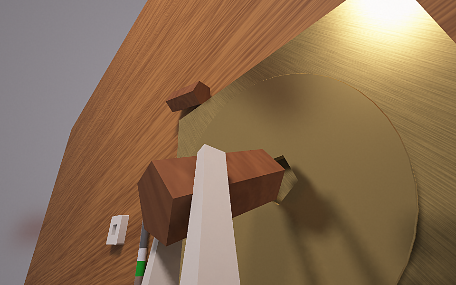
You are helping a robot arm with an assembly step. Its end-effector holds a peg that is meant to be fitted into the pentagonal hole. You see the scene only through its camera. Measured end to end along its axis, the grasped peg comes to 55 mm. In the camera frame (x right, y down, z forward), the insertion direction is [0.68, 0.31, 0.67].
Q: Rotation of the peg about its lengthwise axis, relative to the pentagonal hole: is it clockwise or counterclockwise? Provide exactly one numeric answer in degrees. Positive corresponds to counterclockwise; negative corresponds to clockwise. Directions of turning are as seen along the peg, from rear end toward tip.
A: 13

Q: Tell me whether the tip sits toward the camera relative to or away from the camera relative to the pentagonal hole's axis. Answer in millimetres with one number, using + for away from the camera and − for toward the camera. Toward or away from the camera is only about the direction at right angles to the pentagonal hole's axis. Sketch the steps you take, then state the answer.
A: Tip at (263, 175), pentagonal hole at (273, 178)
Gap along the axis ≈ 12.6 mm
Pushed straight in, it lands at (276, 179)
Its miss has a component of 2.8 px toward the camera
Scale that way ≈ 1.64 px/mm
Offset = 2.8 / 1.64 = 1.7 mm
=> -1.7

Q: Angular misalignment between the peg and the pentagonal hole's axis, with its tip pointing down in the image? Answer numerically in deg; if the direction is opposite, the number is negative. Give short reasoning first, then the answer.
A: Tip at (263, 175)
50 mm back along its center line: (169, 198)
If it were straight, that would be at (176, 144)
The difference has a component of 54.0 px down in the image
At about 3.15 px/mm, that's 54.0 / 3.15 = 17.1 mm
Its rear end leans asin(17.1 / 50) = 20° that way, so its tip points up in the image
=> -20

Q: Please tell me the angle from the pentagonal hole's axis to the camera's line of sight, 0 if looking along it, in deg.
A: 33 degrees

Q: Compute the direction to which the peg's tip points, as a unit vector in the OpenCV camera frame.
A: [0.72, -0.04, 0.70]
